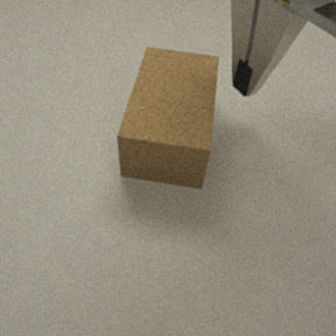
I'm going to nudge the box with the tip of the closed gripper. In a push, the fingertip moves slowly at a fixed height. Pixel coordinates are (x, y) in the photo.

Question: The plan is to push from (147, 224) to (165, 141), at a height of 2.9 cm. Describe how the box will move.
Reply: It slides along with almost no turn.
